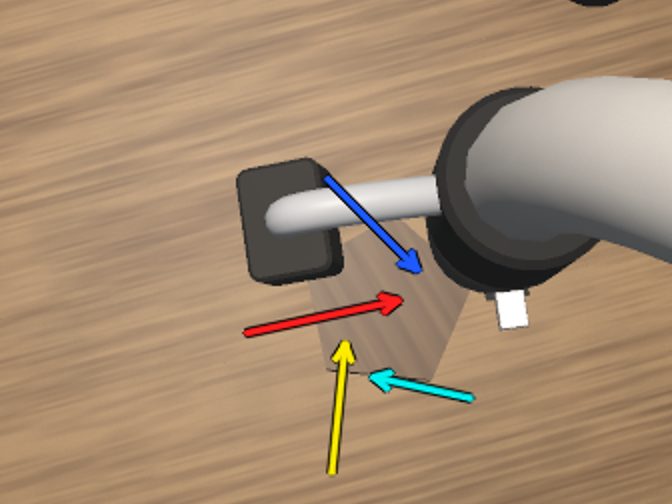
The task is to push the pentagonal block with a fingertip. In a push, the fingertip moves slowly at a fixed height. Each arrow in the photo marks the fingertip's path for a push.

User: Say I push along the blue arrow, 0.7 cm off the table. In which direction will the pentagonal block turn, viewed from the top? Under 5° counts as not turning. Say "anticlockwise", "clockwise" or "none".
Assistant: clockwise
